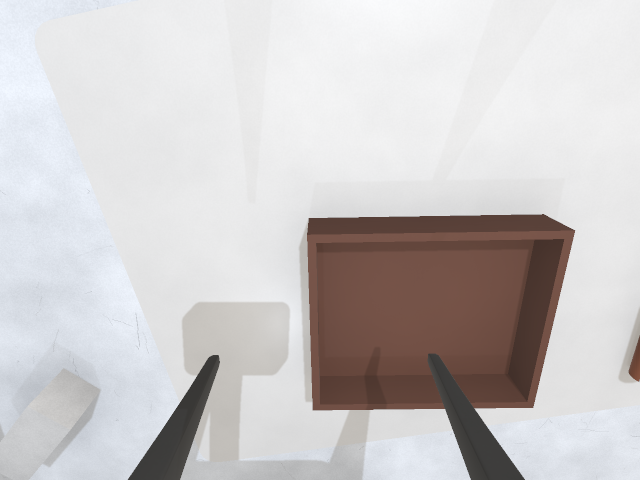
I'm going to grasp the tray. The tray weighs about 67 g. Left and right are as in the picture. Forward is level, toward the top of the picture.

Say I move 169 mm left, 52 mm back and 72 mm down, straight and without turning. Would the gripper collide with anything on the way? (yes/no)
yes
